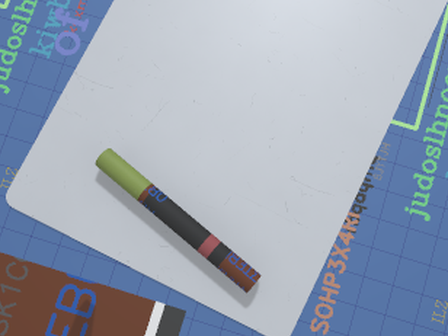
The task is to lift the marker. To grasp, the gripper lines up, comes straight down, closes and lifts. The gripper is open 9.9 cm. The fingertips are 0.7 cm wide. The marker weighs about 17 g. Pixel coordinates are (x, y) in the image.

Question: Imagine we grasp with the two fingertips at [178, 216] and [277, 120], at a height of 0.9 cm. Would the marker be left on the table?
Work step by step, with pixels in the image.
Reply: Way in: a finger hits the marker at [171, 214].
Answer: Yes.
